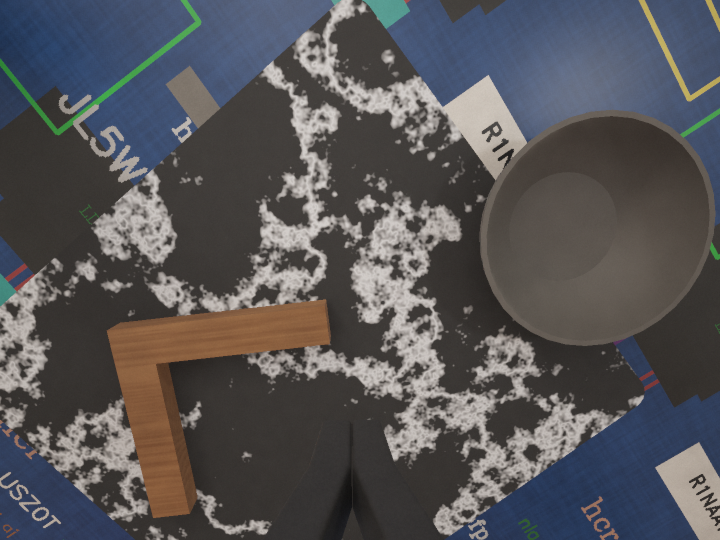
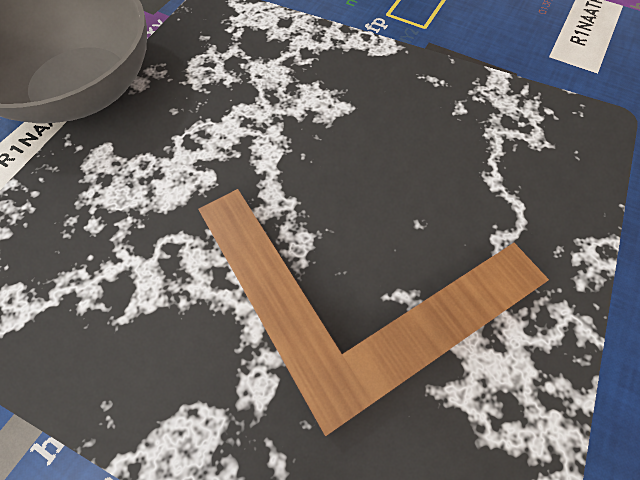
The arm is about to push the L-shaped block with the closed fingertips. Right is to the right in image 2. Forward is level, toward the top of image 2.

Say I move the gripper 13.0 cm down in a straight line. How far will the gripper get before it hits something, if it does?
All the way
